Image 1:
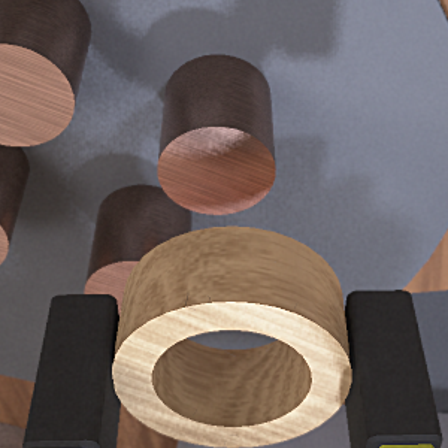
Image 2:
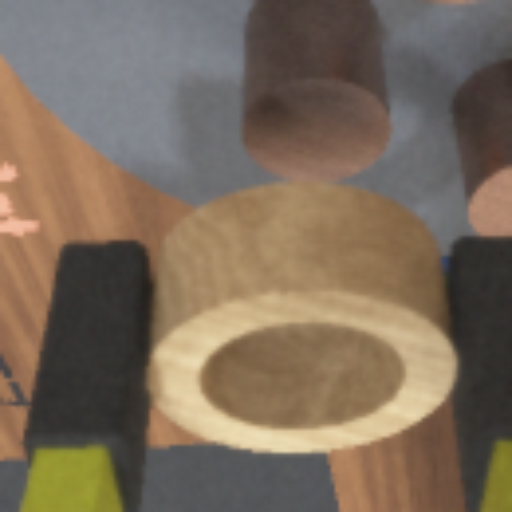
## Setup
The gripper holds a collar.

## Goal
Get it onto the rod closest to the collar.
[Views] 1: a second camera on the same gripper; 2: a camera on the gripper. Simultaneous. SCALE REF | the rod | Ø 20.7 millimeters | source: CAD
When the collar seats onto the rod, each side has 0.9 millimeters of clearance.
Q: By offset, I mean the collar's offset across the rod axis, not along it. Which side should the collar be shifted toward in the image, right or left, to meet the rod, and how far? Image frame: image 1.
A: Left, 2.9 mm

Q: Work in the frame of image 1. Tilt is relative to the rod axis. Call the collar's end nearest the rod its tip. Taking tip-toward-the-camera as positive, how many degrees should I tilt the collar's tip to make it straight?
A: 2 degrees

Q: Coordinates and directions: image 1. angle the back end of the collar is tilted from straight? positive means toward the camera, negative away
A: +2°

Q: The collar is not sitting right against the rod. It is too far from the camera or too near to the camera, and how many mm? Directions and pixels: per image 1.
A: Too far from the camera, by 3.6 mm.
